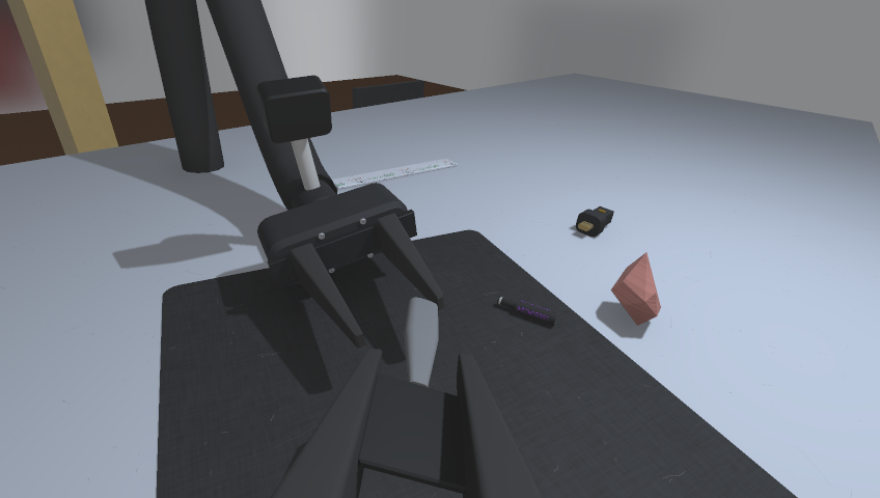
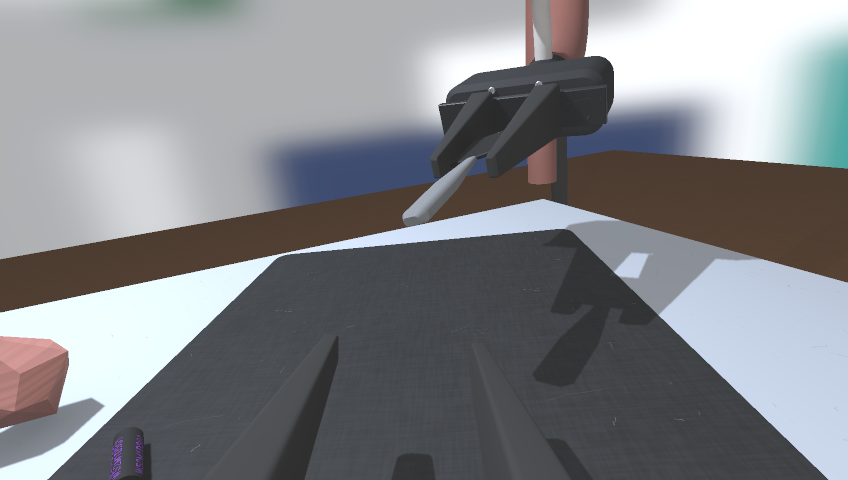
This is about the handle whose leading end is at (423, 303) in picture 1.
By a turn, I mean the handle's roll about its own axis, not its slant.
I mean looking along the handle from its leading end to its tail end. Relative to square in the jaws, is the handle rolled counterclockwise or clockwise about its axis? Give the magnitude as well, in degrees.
counterclockwise, 15°
